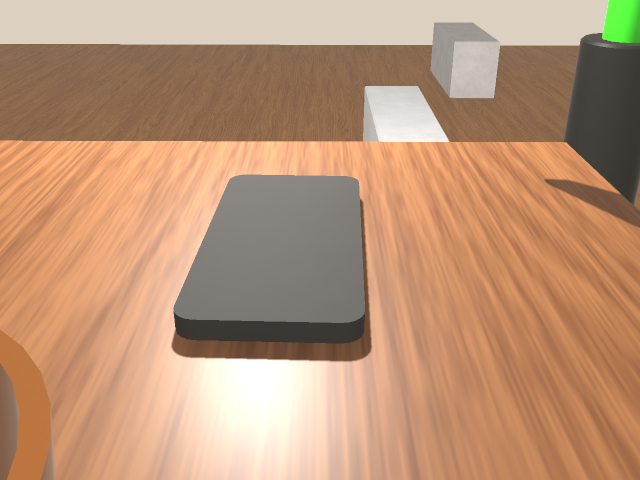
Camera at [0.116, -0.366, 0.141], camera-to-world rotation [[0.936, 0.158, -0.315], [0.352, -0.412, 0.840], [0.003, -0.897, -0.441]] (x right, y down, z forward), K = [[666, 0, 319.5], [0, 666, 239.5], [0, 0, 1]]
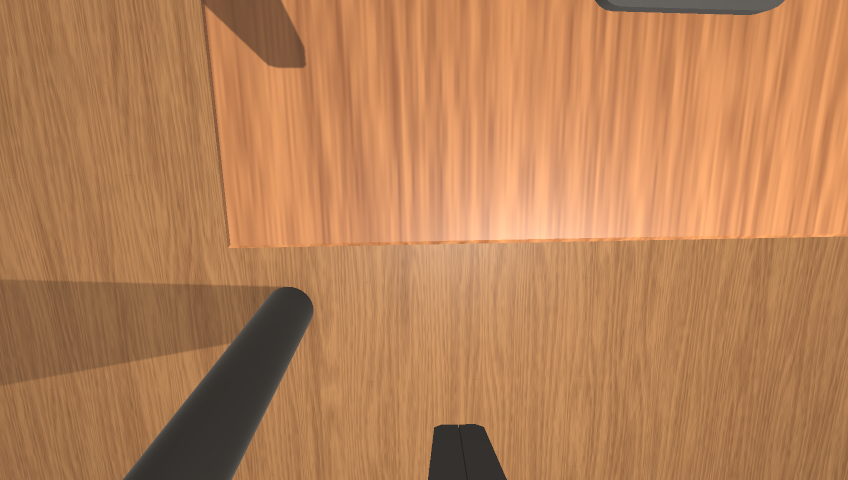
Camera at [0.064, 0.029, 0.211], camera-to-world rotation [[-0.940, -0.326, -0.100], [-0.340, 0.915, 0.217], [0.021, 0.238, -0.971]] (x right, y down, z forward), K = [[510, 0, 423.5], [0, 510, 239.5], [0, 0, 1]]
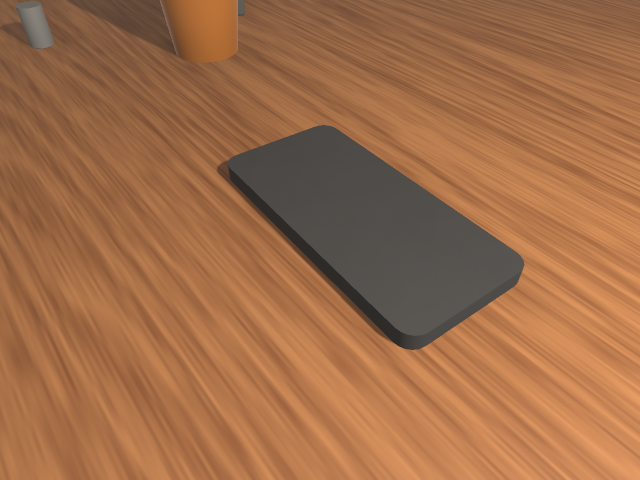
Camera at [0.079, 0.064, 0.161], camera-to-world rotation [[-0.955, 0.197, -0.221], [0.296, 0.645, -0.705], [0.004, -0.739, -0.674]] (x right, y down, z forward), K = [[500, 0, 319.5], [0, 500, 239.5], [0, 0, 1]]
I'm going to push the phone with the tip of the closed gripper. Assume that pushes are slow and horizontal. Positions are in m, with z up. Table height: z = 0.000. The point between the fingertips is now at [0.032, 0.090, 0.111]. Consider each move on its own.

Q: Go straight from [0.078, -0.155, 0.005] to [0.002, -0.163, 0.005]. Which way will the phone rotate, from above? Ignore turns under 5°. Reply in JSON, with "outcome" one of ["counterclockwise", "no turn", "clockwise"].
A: {"outcome": "clockwise"}

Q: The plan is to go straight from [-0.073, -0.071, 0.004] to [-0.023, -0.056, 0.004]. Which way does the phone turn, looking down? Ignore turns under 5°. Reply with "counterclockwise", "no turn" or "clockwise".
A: clockwise

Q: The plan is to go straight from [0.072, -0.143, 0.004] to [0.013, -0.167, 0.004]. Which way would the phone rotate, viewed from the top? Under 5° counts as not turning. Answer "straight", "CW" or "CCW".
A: CW

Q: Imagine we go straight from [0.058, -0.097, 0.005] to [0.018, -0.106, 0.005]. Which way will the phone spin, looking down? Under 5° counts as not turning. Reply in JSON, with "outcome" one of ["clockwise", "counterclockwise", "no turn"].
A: {"outcome": "no turn"}

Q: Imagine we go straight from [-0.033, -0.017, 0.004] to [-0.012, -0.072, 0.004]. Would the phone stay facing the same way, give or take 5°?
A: Yes

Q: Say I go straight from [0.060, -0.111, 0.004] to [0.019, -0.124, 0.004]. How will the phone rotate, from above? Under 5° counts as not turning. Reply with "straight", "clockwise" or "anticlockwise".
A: clockwise

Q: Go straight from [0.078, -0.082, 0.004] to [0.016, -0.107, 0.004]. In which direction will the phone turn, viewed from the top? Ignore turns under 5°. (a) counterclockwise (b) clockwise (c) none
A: c

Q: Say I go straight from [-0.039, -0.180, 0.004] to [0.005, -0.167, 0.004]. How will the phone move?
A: It slides, and turns counterclockwise by about 15° (seen from above).

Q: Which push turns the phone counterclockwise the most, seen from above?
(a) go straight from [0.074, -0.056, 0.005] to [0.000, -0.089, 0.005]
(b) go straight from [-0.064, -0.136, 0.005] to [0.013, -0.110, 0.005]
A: (a)

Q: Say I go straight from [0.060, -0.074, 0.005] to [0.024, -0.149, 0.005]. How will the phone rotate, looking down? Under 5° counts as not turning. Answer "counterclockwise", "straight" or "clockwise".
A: clockwise
